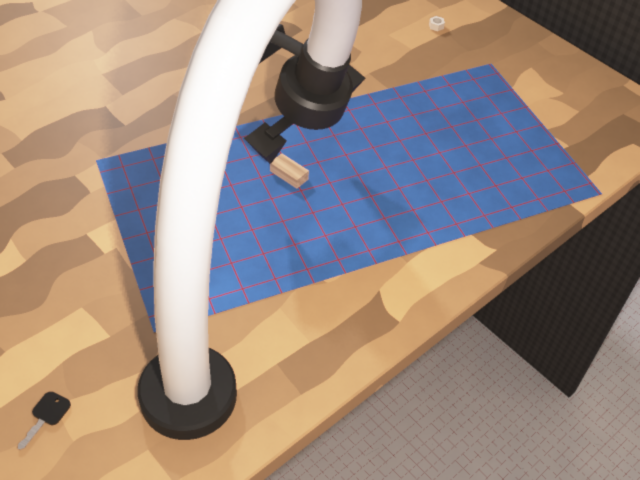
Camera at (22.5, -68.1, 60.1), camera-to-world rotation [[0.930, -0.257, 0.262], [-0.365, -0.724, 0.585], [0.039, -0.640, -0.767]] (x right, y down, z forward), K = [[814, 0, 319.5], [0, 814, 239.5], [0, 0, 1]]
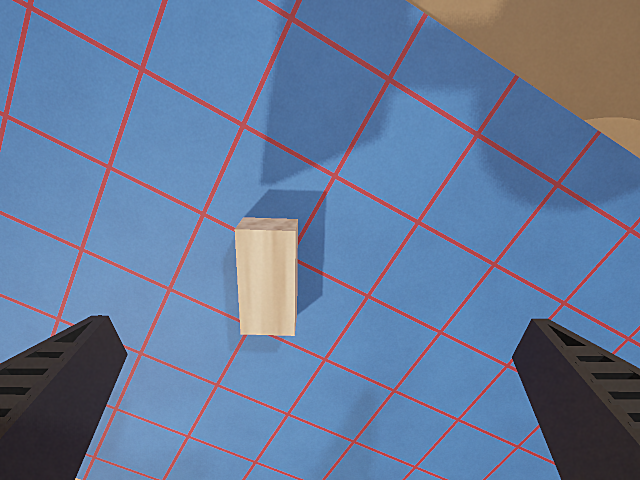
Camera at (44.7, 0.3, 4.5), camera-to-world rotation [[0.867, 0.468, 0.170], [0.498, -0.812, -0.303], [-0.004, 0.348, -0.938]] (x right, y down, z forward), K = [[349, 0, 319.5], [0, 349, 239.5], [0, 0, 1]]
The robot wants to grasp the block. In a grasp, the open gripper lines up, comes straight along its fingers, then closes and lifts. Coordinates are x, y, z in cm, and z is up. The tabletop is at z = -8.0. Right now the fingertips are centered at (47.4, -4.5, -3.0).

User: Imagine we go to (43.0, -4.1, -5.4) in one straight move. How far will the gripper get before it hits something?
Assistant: All the way
